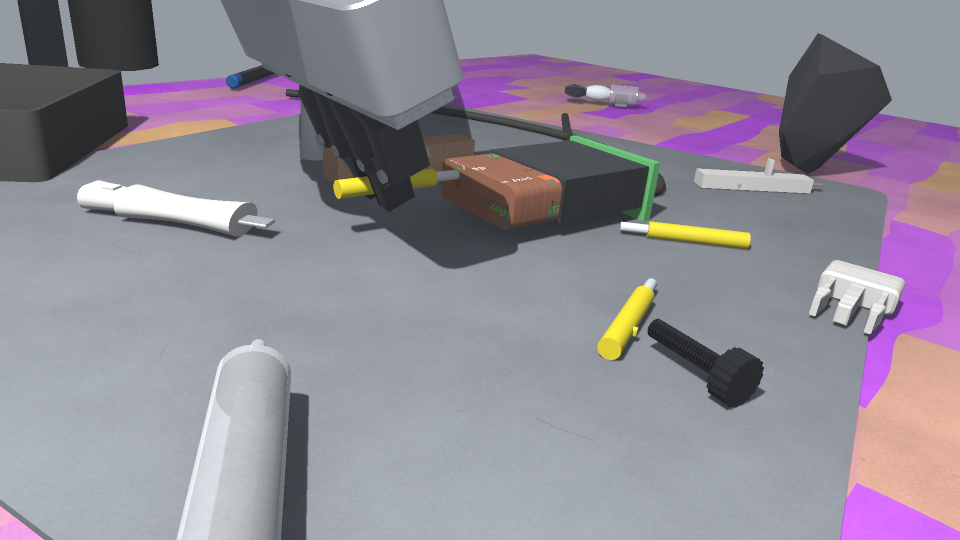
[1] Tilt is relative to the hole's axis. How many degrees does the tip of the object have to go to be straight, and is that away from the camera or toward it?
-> 2°, away from the camera
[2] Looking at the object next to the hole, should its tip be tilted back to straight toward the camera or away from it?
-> Its tip should be tilted back away from the camera.
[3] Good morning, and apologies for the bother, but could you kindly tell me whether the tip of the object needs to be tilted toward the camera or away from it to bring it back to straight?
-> Away
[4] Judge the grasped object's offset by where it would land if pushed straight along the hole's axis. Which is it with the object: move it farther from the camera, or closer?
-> Move it farther from the camera, 2 mm.
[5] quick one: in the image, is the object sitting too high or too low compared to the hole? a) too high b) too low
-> a
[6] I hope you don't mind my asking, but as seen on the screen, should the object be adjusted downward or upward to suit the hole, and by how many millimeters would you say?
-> Downward, 3 mm
